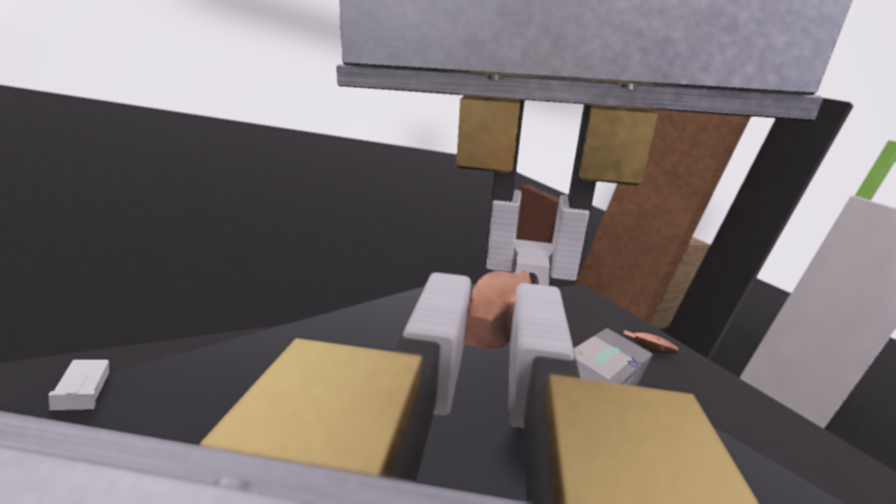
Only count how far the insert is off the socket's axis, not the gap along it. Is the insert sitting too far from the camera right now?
No
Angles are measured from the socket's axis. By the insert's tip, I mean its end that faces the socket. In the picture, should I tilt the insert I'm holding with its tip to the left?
Yes
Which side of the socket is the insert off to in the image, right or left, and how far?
Left, 2.0 mm
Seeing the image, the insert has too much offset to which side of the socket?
The left
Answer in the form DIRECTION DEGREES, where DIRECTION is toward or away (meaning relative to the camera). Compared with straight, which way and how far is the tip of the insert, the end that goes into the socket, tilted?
away 8
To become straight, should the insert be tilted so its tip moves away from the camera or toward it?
It should be tilted so its tip moves toward the camera.
